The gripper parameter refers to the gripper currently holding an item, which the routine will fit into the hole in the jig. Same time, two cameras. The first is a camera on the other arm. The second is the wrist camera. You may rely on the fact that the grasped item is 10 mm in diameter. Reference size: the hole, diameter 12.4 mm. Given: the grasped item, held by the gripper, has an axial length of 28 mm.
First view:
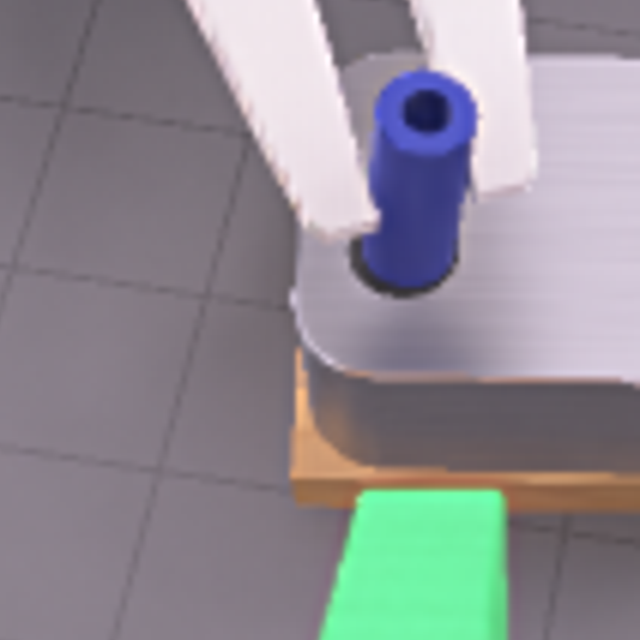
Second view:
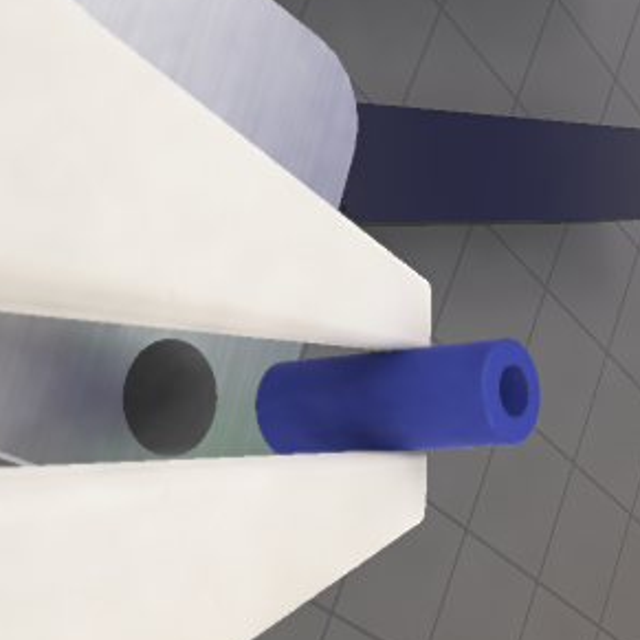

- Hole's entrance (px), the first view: (404, 250)
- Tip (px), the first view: (408, 245)
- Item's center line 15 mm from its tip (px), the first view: (418, 176)
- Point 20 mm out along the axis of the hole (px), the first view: (397, 153)
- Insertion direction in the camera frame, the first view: [-0.05, 0.49, 0.87]
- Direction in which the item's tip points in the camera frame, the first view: [-0.15, 0.45, 0.88]
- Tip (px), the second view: (288, 409)
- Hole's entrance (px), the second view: (171, 397)
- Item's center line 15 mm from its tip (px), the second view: (405, 399)
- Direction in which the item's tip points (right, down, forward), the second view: [-0.86, 0.06, 0.51]
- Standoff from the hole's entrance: 11.2 mm
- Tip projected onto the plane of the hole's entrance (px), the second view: (215, 406)
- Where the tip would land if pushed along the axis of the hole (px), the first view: (411, 296)

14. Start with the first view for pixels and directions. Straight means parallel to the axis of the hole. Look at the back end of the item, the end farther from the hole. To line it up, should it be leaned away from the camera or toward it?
Away

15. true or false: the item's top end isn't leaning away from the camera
true

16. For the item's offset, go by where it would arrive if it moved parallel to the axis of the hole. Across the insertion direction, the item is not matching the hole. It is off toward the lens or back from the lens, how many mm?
Toward the lens, 6.1 mm.

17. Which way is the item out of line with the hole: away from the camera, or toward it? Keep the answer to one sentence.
It is out of line toward the camera.

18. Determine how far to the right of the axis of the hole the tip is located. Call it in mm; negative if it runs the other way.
0.5

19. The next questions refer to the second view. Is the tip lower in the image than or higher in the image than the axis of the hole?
Lower

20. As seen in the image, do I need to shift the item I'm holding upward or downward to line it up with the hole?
upward

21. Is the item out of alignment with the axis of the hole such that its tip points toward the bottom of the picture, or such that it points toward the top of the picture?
Down

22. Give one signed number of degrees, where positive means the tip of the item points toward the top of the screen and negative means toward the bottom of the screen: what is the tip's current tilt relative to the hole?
-5.0
